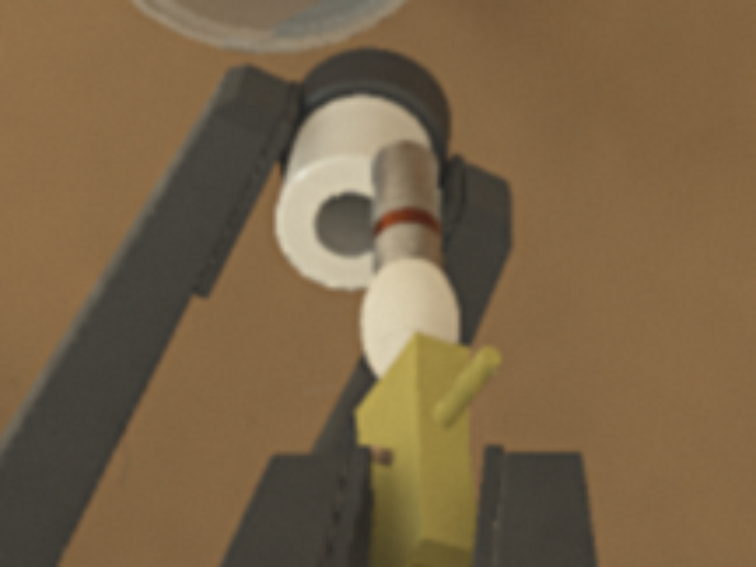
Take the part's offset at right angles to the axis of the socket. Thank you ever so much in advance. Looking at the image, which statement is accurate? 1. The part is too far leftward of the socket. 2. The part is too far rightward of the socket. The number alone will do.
2
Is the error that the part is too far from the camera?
No
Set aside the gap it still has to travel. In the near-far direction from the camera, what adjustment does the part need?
Move it farther from the camera.
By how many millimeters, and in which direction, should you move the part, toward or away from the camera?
7.6 mm away from the camera
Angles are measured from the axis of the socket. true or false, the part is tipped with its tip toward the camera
true
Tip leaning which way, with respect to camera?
Toward the camera.
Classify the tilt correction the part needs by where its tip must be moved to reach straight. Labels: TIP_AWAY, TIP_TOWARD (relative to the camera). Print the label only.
TIP_AWAY
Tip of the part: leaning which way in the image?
Left
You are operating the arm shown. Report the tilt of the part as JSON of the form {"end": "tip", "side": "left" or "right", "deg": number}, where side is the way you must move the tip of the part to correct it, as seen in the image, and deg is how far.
{"end": "tip", "side": "right", "deg": 8}
